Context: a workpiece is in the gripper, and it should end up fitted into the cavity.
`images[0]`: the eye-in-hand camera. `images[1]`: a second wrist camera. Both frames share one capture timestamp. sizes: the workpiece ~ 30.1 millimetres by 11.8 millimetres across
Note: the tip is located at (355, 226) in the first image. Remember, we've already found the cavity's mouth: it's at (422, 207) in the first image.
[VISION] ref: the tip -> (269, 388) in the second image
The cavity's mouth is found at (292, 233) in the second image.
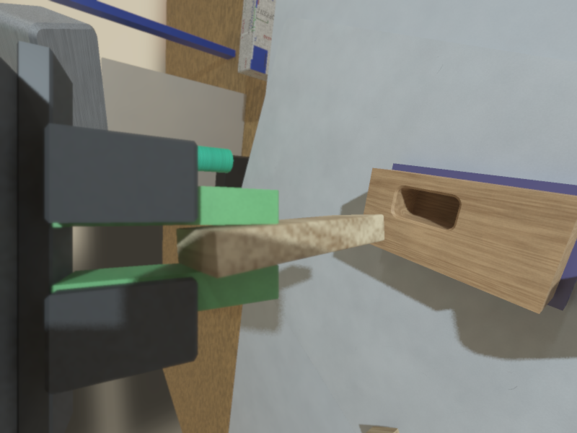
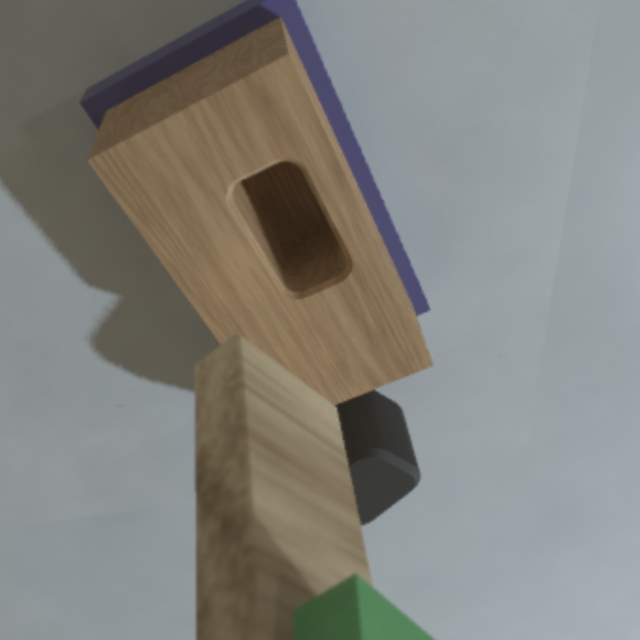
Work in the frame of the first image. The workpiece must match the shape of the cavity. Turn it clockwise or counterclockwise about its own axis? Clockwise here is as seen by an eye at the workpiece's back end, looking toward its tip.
clockwise
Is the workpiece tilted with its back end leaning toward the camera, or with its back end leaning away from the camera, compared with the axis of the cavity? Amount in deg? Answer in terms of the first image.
toward, 4 degrees
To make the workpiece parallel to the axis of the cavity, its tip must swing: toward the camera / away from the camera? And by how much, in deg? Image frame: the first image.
toward, 4 degrees
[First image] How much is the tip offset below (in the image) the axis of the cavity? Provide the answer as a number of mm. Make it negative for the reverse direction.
7
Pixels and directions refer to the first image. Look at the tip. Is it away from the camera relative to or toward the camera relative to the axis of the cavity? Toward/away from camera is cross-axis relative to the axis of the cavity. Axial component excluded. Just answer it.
away
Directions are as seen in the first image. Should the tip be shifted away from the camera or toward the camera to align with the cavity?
toward
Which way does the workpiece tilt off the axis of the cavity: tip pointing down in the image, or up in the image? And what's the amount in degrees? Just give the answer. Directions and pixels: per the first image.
up, 1 degree
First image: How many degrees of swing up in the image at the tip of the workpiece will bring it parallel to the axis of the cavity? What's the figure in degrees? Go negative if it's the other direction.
-1
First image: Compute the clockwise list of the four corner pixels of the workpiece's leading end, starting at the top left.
(331, 215), (383, 214), (384, 240), (332, 237)
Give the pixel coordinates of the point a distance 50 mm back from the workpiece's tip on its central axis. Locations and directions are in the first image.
(273, 238)
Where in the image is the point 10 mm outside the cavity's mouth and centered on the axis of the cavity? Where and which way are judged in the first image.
(413, 207)
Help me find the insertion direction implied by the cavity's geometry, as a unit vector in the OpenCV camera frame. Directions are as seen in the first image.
[0.80, -0.05, 0.60]
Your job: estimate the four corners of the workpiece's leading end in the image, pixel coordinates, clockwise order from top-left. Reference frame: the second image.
(192, 366), (237, 332), (338, 408), (295, 436)
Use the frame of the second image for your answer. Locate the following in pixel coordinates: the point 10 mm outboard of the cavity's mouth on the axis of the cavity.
(294, 253)
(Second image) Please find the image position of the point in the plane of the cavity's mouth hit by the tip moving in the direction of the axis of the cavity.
(259, 241)
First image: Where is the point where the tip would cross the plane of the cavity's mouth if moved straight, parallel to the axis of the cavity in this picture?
(415, 220)
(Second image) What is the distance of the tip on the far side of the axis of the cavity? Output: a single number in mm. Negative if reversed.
1
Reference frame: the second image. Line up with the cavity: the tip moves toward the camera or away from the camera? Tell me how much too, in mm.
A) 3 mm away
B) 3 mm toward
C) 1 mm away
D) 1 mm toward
D
